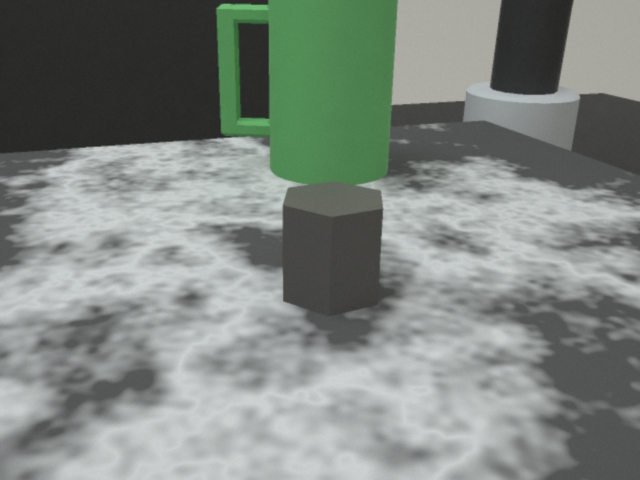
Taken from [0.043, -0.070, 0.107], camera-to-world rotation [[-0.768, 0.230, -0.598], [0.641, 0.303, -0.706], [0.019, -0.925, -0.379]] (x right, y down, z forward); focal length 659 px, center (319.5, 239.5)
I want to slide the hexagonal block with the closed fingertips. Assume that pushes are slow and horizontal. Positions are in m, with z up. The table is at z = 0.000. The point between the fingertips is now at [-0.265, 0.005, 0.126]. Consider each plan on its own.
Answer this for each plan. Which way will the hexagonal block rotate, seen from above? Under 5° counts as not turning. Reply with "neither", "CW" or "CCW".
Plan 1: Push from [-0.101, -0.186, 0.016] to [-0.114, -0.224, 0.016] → CCW
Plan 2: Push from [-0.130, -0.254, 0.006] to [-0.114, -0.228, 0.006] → CW
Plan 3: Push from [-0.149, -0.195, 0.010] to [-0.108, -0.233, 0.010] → CCW
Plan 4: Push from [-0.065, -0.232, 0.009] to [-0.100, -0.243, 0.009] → CW
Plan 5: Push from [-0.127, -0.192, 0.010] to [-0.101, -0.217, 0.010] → CW
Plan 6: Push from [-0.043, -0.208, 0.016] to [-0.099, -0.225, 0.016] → CCW
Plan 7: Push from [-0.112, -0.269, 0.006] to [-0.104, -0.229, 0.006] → CW
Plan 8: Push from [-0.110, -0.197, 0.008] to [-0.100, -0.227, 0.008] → neither
